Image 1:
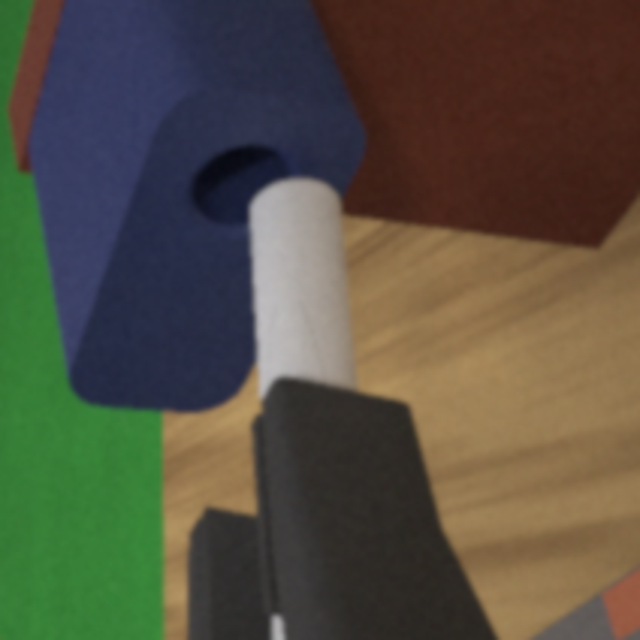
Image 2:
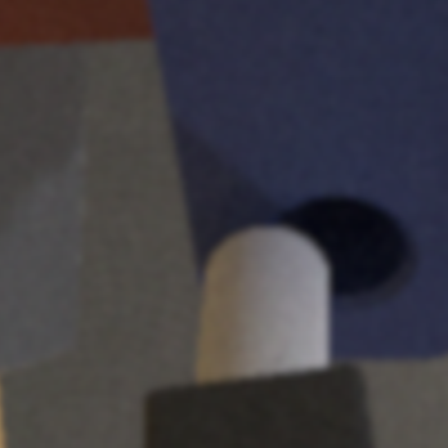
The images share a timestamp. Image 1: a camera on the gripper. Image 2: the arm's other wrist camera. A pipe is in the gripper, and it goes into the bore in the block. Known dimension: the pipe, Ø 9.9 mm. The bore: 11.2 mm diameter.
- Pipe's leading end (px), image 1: (295, 209)
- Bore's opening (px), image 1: (243, 192)
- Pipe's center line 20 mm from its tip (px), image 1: (306, 363)
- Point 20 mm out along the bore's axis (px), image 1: (284, 323)
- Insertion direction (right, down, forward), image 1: [-0.17, -0.80, 0.57]
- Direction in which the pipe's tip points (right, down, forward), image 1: [-0.01, -0.90, 0.44]
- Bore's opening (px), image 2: (336, 255)
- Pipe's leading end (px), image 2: (266, 280)
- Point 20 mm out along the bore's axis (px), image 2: (313, 441)
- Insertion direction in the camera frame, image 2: [0.17, -0.79, 0.59]
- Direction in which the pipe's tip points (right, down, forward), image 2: [0.11, -0.65, 0.75]
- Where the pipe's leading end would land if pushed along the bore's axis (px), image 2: (269, 260)
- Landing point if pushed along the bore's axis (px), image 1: (290, 195)
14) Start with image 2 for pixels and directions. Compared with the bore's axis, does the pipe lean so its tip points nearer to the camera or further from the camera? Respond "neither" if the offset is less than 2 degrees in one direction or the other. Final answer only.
Further
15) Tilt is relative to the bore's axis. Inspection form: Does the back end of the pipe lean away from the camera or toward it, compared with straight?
The back end leans 12° toward the camera.
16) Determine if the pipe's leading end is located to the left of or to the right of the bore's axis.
Left
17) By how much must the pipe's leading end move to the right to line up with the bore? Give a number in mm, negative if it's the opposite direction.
5
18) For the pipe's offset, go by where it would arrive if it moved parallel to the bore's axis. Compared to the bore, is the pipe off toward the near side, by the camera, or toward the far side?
Toward the far side, 1 mm.
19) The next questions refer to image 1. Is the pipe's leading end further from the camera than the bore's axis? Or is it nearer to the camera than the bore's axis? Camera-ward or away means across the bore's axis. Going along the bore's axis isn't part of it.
Further
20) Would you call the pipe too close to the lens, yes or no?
No
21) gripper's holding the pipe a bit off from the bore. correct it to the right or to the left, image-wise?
to the left
